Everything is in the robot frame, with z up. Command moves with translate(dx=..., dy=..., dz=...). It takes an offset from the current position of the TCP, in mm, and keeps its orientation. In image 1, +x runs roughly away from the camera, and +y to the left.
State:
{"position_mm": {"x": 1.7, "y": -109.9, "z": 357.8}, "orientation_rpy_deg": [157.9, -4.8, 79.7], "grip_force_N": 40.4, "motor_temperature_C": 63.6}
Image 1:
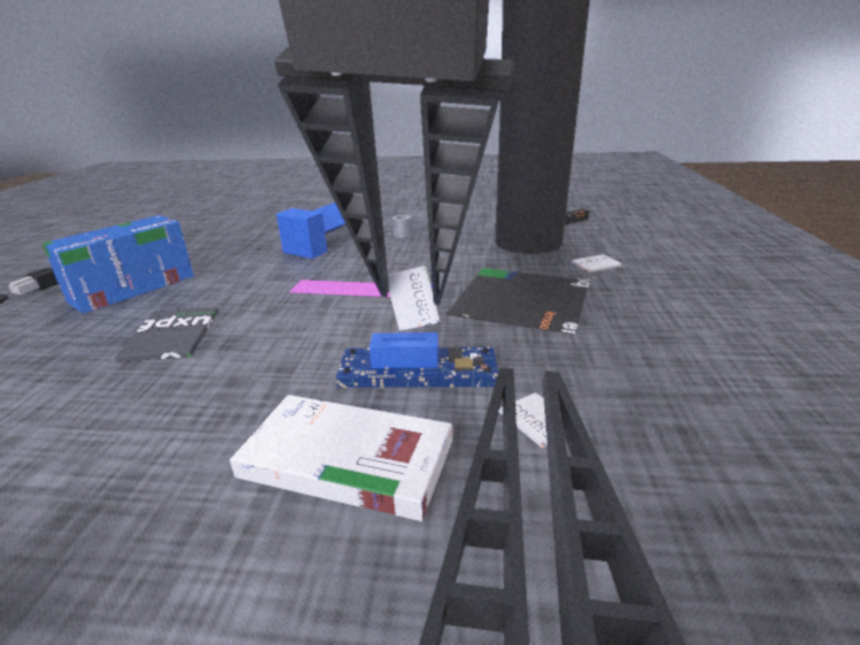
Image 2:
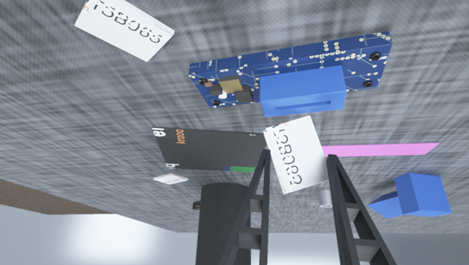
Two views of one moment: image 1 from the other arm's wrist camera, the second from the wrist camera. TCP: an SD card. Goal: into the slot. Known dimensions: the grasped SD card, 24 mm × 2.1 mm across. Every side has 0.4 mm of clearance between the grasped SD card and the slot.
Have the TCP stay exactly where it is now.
translate(dx=0.0, dy=0.0, dz=0.0)
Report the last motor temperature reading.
63.6 C
